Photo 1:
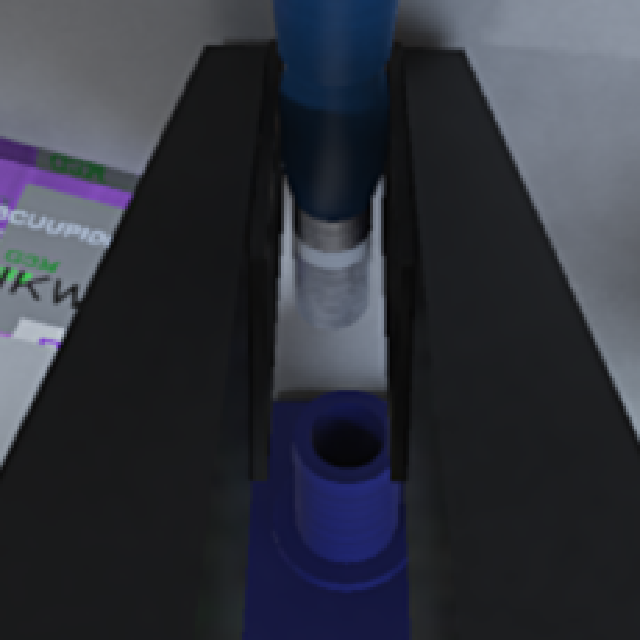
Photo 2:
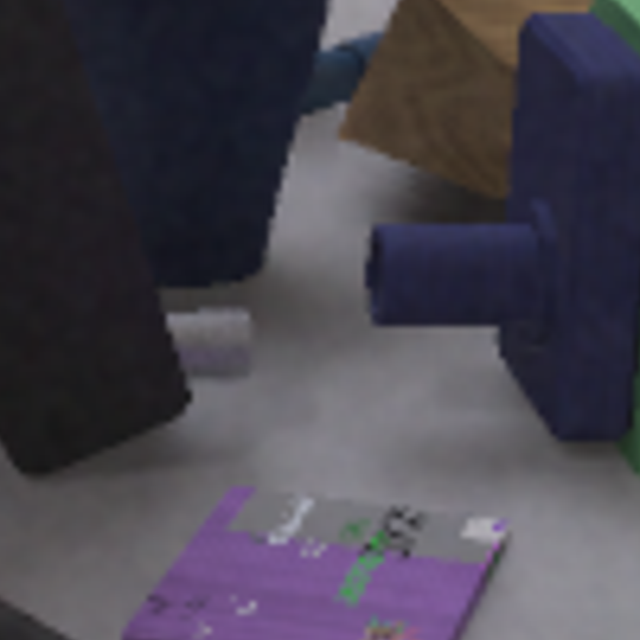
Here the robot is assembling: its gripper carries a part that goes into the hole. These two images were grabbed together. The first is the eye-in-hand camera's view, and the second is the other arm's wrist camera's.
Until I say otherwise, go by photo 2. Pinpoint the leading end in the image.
[248, 345]

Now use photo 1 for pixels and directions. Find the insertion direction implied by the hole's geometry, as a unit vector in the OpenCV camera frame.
[-0.02, 0.63, 0.78]

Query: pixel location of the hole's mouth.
[348, 435]

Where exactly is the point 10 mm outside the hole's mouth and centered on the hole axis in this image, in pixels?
[349, 369]

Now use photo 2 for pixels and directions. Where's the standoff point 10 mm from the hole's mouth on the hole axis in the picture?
[263, 278]

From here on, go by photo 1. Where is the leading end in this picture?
[331, 299]

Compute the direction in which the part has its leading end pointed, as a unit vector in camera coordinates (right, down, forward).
[-0.03, 0.64, 0.77]

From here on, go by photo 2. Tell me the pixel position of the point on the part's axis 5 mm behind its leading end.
[192, 346]

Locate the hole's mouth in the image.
[375, 276]

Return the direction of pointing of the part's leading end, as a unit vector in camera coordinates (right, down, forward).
[0.99, -0.04, 0.14]

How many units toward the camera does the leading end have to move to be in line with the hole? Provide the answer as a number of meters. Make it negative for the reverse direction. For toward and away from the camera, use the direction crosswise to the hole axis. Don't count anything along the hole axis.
0.000

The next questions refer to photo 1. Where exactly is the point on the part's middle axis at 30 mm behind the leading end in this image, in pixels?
[334, 39]

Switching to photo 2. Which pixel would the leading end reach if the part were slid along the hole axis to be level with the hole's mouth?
[375, 342]

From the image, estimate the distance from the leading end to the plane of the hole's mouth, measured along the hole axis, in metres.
0.011 m

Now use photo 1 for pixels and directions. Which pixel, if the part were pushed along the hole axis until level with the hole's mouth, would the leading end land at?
[331, 377]
